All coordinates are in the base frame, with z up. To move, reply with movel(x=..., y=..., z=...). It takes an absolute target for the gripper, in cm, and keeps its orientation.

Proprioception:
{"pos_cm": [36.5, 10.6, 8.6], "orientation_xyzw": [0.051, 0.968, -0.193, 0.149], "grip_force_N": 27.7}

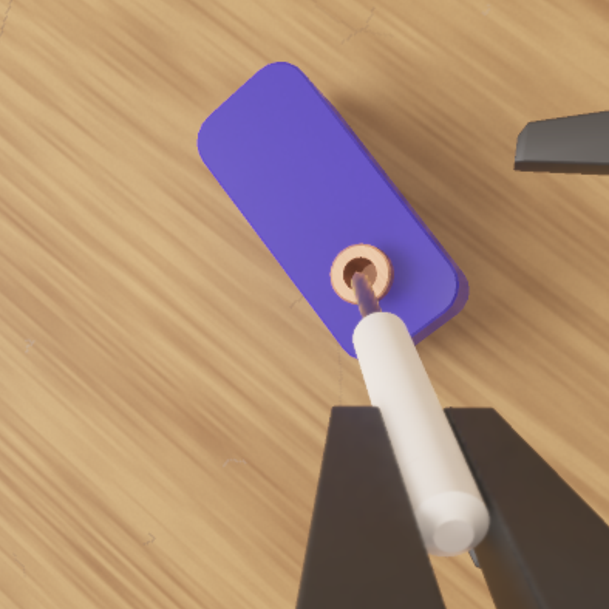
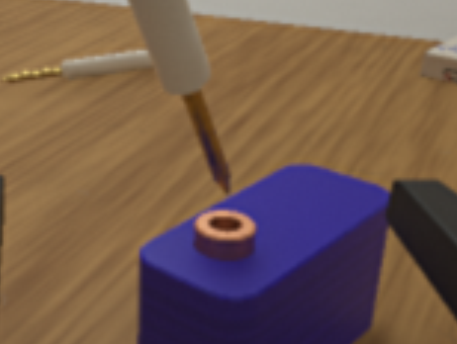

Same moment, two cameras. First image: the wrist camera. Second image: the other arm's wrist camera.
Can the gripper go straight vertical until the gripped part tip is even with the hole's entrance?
movel(x=36.5, y=10.6, z=8.0)

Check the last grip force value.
27.7 N
